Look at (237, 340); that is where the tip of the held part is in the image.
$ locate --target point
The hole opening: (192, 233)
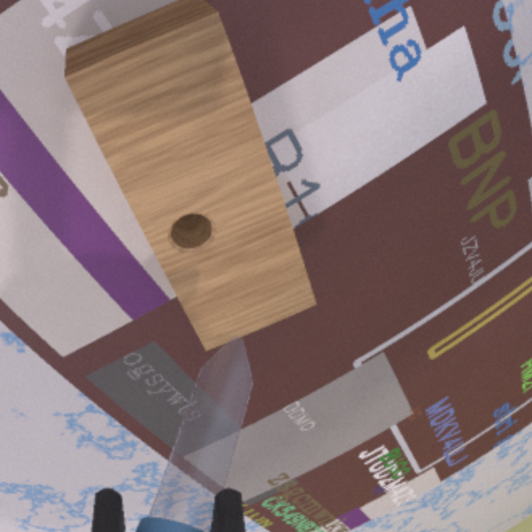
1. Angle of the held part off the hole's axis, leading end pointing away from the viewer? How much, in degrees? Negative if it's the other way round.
-1
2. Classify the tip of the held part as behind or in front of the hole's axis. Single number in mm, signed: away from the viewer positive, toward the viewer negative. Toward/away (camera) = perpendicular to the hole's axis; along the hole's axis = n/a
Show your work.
Leading end at (237, 340), hole at (192, 233)
Gap along the axis ≈ 49.5 mm
Pushed straight in, it lands at (193, 221)
Its miss has a component of 11.2 px toward the viewer
Scale that way ≈ 2.78 px/mm
Offset = 11.2 / 2.78 = 4.0 mm
Final answer: -4.0
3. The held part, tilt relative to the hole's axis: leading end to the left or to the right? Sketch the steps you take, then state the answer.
Leading end at (237, 340)
30 mm back along its center line: (201, 459)
If it were straight, that would be at (276, 449)
The difference has a component of 75.8 px to the left
At about 5.38 px/mm, that's 75.8 / 5.38 = 14.1 mm
Its tail end leans asin(14.1 / 30) = 28° that way, so its leading end points to the right
Final answer: right
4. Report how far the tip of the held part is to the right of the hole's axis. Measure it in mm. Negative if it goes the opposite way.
1.6
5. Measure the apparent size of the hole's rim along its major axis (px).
42
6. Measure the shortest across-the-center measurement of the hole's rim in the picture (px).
34
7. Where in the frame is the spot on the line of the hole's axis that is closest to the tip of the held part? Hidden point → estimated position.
(234, 353)
